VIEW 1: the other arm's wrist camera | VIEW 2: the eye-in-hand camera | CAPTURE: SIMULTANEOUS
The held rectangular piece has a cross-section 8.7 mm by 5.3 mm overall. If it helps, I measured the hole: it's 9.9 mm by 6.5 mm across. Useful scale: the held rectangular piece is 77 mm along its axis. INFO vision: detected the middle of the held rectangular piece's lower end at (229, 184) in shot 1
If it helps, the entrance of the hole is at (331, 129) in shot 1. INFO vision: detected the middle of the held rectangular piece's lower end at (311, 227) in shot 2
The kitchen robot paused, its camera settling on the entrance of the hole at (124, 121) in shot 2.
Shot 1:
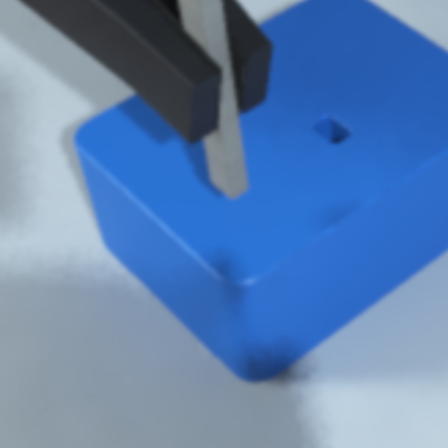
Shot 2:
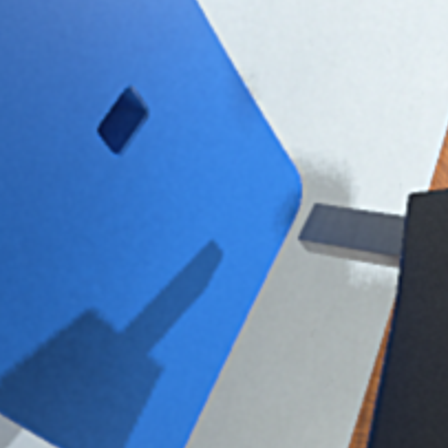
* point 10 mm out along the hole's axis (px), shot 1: (329, 100)
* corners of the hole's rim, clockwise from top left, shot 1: (310, 125), (328, 114), (353, 132), (334, 144)
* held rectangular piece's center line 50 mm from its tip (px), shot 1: (202, 13)
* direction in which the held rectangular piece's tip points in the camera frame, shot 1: [0.04, 0.68, 0.73]
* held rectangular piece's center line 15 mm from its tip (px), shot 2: (381, 238)
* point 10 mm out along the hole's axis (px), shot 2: (167, 127)
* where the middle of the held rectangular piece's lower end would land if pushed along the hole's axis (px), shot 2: (253, 216)
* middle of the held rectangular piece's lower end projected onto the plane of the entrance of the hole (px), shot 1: (236, 224)

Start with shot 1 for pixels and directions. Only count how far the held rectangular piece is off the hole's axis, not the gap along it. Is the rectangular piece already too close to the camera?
Yes

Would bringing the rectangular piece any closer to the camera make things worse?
Yes

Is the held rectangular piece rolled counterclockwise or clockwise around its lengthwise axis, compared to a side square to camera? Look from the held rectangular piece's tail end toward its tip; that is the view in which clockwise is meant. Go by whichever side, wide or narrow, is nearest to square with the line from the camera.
counterclockwise

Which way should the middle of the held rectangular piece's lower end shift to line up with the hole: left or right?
right

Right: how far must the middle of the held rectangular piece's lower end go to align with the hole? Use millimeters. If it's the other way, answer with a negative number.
27

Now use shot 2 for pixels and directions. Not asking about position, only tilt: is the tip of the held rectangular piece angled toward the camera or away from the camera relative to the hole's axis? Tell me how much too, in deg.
0°
